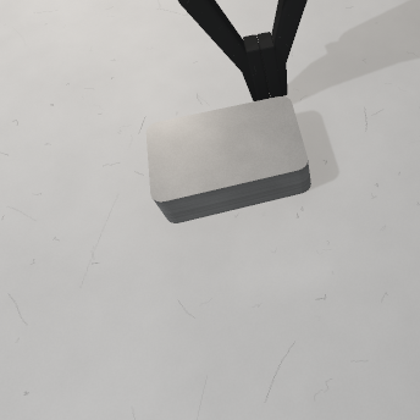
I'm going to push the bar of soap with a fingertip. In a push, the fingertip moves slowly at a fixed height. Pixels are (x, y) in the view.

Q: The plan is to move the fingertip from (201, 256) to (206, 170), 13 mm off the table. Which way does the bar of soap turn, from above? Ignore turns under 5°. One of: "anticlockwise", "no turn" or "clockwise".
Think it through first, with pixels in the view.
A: In the view, it goes mostly up.
The center of mass is at (230, 157).
The push's line passes left of the center of mass.
Pushing up, left of the center of mass, turns it clockwise.
Answer: clockwise
